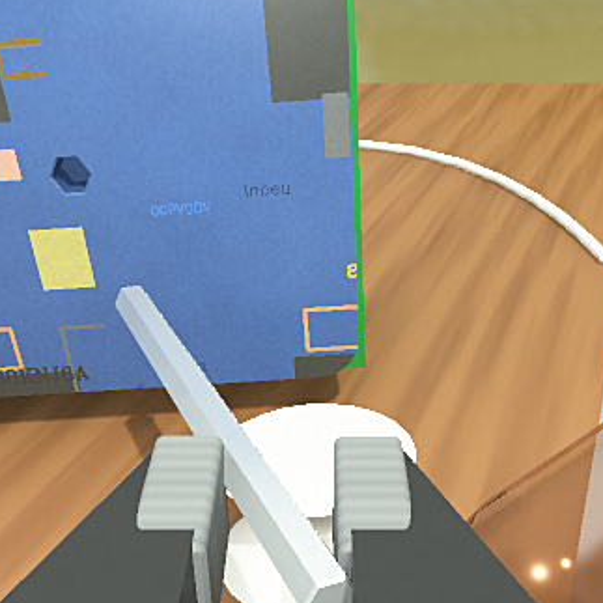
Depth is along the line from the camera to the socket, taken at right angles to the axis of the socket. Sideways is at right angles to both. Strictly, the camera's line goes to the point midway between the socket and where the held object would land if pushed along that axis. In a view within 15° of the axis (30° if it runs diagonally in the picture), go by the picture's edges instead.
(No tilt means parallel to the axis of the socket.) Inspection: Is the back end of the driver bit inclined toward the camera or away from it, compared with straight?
The back end is inclined 14.7° toward the camera.
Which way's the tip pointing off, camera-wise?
Away from the camera.
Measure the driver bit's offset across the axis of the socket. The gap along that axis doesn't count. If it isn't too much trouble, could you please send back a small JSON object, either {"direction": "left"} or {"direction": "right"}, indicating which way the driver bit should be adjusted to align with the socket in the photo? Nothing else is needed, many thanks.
{"direction": "left"}
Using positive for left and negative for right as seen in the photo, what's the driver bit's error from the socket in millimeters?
-17.3 mm
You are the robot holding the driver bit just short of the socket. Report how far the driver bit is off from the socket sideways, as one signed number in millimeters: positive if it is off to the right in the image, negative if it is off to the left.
+17.3 mm
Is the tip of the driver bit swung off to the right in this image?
No.
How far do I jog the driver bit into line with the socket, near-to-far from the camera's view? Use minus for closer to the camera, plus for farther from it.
-4.4 mm
